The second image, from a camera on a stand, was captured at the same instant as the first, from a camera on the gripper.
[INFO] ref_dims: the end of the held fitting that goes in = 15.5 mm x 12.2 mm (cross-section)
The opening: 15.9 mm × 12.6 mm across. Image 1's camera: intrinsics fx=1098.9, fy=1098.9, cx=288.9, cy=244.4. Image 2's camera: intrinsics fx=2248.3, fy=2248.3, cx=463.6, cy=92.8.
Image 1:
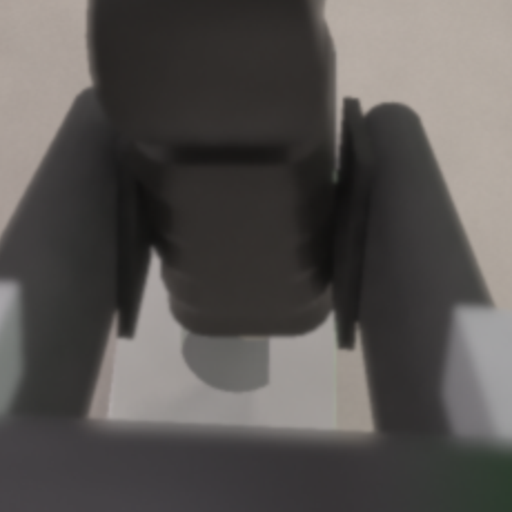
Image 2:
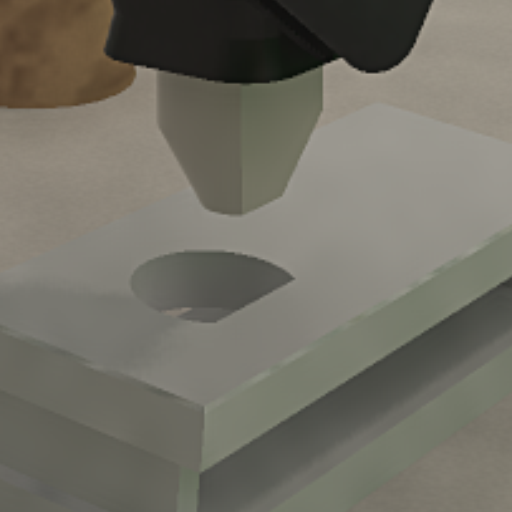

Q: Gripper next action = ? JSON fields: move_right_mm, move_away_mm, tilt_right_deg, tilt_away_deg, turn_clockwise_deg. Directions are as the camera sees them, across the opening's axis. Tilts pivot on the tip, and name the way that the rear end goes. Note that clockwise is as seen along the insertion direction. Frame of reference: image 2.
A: {"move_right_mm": -1.9, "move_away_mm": 2.0, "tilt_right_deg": 4, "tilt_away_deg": -3, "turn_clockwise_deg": 0}
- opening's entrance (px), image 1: (237, 338)
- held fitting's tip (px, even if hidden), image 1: (260, 312)
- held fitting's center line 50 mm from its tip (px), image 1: (230, 60)
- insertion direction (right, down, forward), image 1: [-0.06, 0.51, 0.86]
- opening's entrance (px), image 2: (215, 285)
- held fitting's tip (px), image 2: (242, 201)
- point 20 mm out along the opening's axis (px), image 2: (230, 86)
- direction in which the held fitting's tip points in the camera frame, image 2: [-0.03, 0.96, 0.29]
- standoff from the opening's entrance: 10 mm
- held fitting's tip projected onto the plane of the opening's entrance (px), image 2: (234, 296)
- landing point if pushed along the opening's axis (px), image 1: (257, 343)
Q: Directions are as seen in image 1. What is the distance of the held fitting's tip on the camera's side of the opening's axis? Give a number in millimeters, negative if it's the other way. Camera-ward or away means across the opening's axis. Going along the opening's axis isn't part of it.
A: 1
